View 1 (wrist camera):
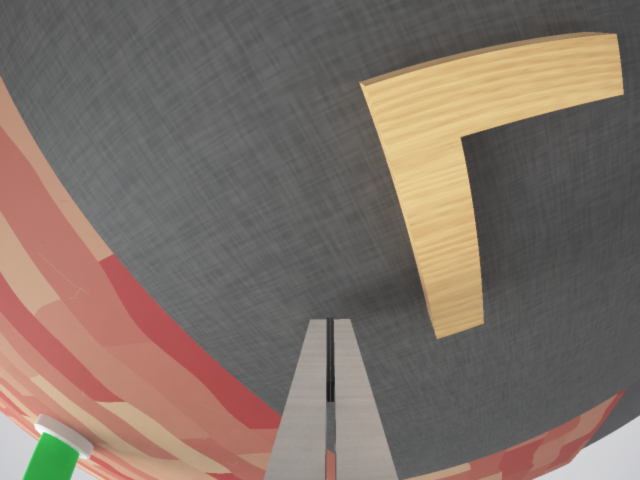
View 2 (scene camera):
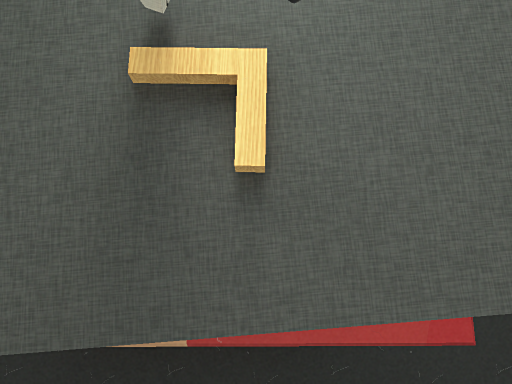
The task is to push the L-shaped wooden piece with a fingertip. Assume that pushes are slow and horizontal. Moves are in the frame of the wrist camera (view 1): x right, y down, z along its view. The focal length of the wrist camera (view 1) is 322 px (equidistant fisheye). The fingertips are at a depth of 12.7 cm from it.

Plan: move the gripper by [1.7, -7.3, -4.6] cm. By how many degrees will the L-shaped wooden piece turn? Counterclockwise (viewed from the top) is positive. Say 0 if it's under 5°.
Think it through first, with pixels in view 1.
The push goes from [330, 329] to [396, 104].
In view 1, it goes mostly up.
The center of mass is at [480, 162].
The push's line passes left of the center of mass.
Pushing up, left of the center of mass, turns it clockwise.
Answer: -12
